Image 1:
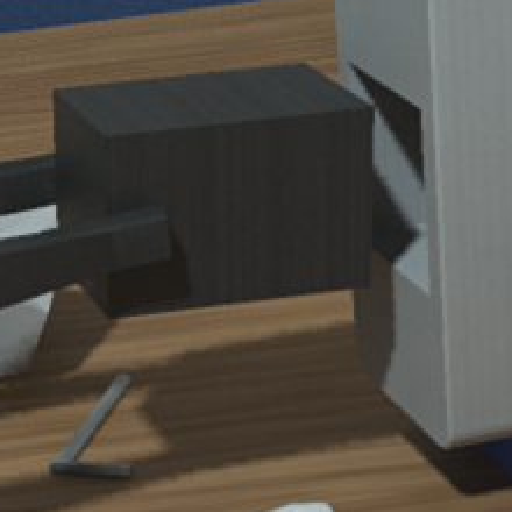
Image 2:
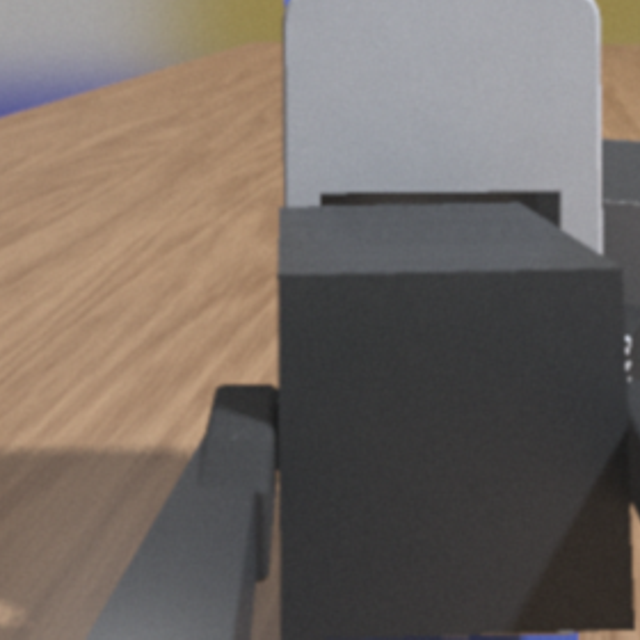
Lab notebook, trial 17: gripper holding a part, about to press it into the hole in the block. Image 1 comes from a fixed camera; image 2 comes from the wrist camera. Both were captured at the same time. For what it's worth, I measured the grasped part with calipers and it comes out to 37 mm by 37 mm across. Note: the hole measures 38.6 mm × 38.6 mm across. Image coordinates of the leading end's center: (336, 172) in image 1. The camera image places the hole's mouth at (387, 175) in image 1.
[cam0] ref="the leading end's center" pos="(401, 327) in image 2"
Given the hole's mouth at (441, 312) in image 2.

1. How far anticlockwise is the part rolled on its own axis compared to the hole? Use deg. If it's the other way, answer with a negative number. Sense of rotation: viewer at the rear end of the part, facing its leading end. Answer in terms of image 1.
+0.3
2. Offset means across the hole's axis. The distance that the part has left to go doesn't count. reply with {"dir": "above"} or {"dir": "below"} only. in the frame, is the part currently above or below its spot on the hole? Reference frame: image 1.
{"dir": "above"}
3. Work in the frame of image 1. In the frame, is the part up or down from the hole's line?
It's up from the line in the frame.
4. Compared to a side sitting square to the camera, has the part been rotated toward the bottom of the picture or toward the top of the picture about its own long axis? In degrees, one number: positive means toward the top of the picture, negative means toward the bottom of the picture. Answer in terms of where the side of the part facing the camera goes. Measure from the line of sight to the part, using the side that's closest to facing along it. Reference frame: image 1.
-18.4
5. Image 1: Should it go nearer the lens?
Yes
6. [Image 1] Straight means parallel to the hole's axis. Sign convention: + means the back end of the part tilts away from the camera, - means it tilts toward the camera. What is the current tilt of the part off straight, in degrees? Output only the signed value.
-2.8
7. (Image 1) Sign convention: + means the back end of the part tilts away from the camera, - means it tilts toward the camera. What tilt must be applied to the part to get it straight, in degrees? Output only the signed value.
+2.8
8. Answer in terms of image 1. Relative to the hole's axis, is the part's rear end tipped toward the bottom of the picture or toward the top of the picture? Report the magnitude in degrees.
3.6 degrees up
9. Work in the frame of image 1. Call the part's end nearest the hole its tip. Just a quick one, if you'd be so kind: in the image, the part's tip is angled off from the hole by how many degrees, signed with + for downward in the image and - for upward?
+3.6°
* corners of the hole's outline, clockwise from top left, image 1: (347, 60), (420, 108), (429, 296), (357, 236)
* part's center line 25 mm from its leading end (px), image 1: (219, 185)
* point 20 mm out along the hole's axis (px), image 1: (292, 193)
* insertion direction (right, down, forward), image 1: [0.98, -0.18, 0.13]
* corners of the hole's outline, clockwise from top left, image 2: (320, 192), (561, 190), (563, 432), (321, 435)
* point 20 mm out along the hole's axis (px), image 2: (458, 355)
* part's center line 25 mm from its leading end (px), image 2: (421, 373)
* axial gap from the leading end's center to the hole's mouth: 0.8 cm
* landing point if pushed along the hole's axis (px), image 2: (397, 311)
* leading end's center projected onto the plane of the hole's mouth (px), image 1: (374, 165)
